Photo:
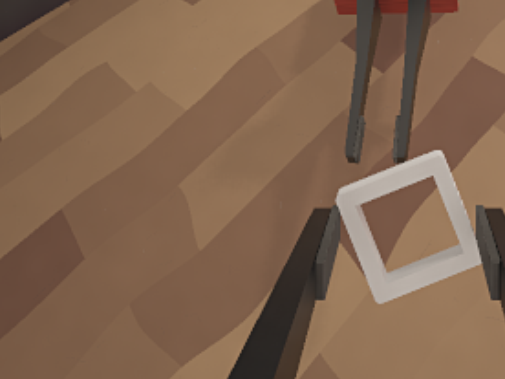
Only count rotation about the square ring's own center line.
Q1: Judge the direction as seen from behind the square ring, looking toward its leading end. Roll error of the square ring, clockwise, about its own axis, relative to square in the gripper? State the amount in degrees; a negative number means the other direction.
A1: -21.7
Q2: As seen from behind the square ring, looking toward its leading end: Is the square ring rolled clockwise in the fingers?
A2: No
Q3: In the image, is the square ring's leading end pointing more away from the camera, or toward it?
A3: Away
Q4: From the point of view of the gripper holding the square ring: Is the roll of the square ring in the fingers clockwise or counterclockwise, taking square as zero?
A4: Counterclockwise
